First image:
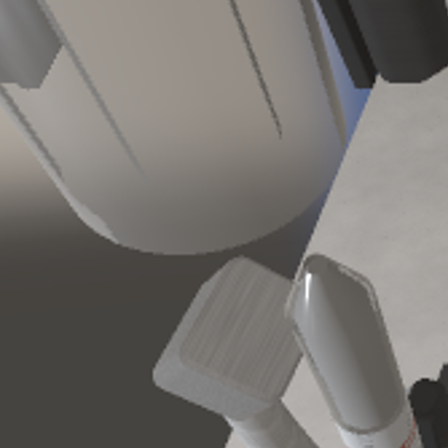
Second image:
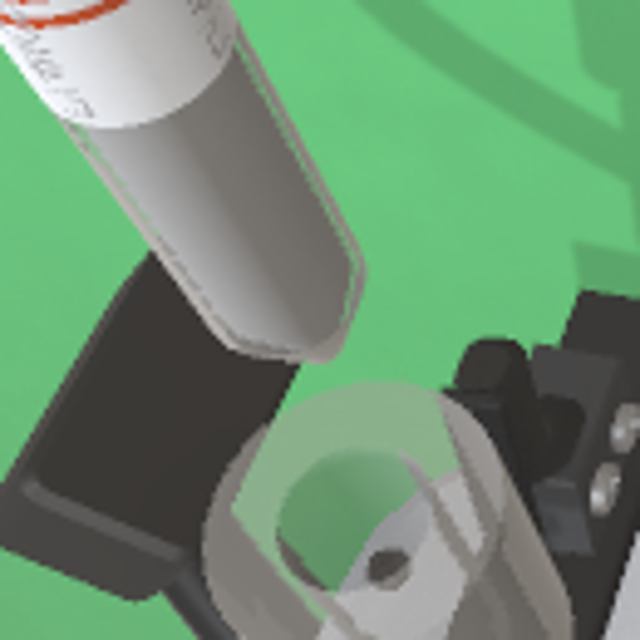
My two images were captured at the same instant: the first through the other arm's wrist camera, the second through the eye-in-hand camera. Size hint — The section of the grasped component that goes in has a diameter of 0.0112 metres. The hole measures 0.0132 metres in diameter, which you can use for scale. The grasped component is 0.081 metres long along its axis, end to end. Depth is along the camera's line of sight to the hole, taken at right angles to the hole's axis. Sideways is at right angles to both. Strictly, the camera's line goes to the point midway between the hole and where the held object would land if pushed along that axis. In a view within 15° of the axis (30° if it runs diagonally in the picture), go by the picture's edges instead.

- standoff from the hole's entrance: 26 mm
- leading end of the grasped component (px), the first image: [315, 263]
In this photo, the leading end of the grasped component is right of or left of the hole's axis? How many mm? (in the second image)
right, 4 mm
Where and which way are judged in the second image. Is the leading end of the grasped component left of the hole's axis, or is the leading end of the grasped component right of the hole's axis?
right
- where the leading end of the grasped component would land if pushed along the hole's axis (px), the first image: [261, 123]
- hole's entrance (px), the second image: [355, 516]
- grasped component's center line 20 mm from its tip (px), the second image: [242, 217]
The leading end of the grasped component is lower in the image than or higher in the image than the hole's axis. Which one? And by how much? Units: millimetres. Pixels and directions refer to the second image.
higher, 4 mm
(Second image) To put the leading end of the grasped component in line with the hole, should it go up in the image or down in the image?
down
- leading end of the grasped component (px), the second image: [324, 347]
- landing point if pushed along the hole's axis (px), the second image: [405, 477]
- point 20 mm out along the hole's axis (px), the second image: [288, 424]
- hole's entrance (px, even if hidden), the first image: [209, 143]
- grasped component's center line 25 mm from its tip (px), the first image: [351, 355]
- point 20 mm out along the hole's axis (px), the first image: [260, 254]
